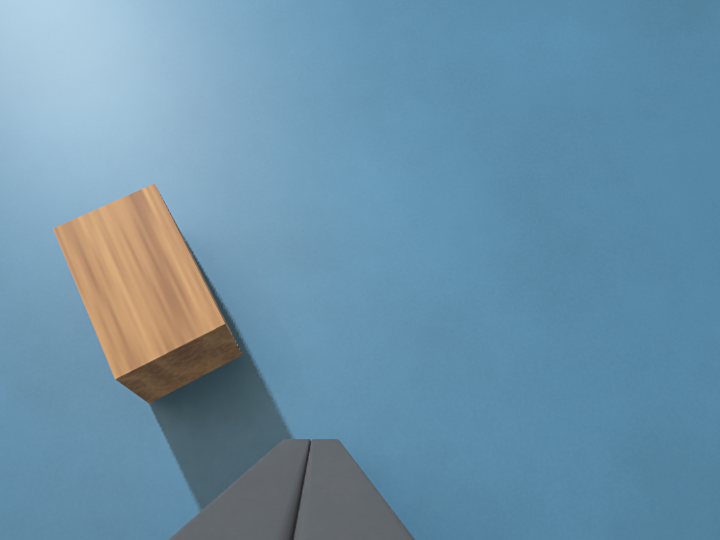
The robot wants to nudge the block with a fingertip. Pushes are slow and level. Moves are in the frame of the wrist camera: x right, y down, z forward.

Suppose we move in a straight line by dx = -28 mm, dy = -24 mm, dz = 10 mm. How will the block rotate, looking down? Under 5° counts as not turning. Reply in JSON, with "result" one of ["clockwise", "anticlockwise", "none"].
{"result": "none"}
